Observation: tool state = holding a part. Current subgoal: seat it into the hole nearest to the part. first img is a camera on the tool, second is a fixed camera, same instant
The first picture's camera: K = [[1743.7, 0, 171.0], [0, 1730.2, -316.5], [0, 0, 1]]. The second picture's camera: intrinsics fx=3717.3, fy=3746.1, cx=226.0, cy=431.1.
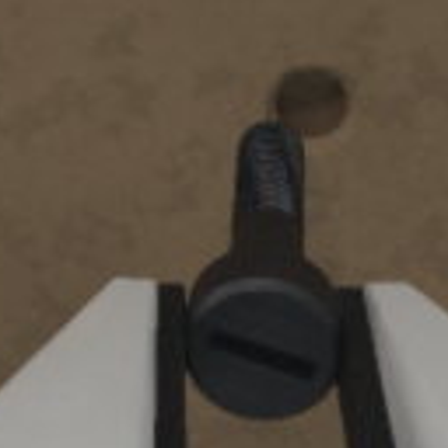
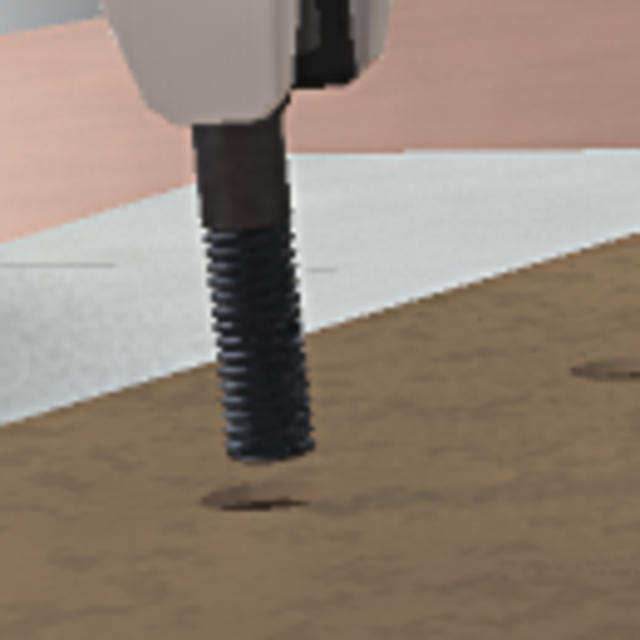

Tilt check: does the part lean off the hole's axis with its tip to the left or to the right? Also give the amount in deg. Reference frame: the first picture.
4.1 degrees right
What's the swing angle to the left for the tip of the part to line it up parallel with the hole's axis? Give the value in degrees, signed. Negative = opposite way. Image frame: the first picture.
4.1
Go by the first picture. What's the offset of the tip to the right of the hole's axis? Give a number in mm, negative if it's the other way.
-3.4
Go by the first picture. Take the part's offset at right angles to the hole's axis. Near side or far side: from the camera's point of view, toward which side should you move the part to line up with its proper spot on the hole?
Near side
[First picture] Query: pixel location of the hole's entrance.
(312, 109)
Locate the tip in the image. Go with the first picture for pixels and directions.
(271, 149)
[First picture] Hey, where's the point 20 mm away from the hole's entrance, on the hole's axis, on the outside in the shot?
(336, 250)
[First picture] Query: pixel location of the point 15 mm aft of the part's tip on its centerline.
(266, 258)
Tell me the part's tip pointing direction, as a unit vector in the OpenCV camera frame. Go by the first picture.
[0.08, -0.21, 0.97]
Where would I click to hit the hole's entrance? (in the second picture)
(265, 496)
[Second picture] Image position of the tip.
(271, 451)
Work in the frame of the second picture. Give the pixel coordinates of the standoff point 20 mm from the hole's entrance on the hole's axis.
(235, 131)
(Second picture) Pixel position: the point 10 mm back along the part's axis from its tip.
(252, 269)
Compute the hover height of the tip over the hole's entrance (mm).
3.2
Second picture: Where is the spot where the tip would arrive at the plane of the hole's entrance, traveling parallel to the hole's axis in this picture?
(275, 509)
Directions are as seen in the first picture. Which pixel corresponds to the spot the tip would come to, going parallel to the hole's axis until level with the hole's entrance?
(269, 129)
